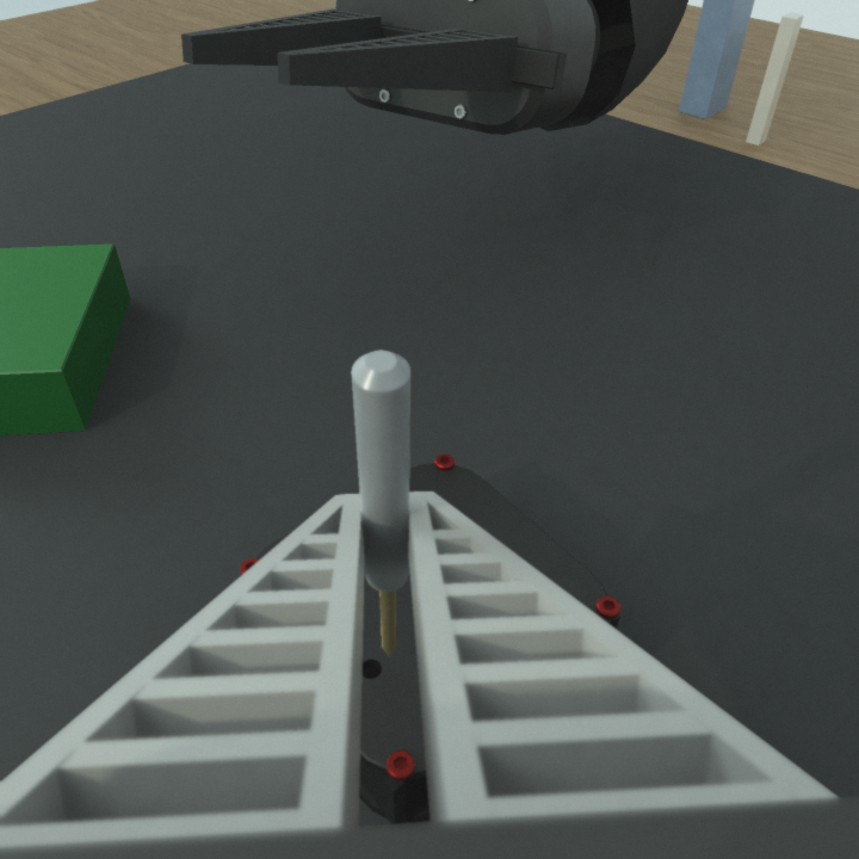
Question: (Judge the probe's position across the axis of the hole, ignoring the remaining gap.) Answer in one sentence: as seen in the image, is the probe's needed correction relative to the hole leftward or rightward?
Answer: Its needed correction is leftward.
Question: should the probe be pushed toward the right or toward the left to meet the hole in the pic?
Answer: toward the left
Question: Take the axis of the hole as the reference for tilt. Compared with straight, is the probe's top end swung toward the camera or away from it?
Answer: The top end is swung toward the camera.
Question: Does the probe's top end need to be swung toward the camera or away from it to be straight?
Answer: The top end needs to be swung away from the camera.
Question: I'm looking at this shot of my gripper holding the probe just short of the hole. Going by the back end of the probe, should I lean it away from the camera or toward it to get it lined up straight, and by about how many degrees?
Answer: Away from the camera, 6°
